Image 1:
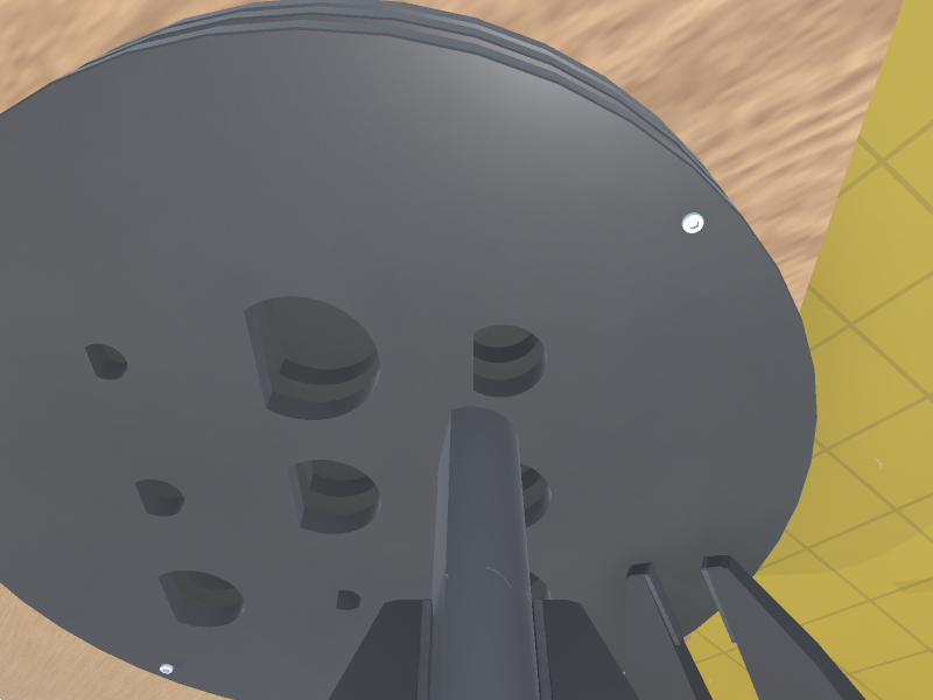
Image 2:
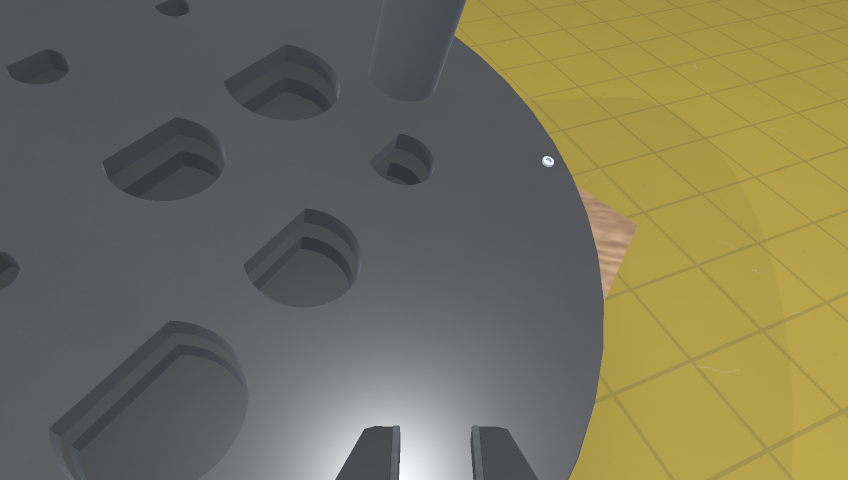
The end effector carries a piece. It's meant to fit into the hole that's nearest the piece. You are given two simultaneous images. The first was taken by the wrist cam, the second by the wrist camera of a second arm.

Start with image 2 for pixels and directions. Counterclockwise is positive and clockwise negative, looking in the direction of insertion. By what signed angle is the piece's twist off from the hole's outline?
-11°
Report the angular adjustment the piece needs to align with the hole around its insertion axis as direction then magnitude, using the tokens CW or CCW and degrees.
CCW 11
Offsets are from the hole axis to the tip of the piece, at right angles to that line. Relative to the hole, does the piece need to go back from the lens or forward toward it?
Forward toward the lens, 2.7 mm.
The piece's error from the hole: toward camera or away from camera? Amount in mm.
Away from camera, 2.7 mm.
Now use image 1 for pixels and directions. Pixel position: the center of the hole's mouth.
[501, 362]
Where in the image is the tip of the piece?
[471, 439]
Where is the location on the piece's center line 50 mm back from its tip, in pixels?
[471, 678]
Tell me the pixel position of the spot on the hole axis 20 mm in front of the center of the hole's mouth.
[505, 419]
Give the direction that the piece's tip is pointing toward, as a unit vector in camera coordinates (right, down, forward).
[0.00, -0.58, 0.81]
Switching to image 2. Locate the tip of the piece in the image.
[401, 79]
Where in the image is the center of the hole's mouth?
[401, 158]
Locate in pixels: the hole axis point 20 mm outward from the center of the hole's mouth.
[417, 110]
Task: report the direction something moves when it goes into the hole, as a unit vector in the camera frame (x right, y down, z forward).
[-0.26, 0.54, 0.80]
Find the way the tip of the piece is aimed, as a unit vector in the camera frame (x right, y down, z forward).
[-0.26, 0.54, 0.80]
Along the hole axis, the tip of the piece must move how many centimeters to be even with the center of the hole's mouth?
2.62 cm
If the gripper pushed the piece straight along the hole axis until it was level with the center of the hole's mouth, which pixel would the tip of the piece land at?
[382, 145]
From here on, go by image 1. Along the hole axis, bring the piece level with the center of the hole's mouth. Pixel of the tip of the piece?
[470, 362]
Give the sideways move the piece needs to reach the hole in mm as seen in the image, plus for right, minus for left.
+7.2 mm
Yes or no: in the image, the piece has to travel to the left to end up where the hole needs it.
No
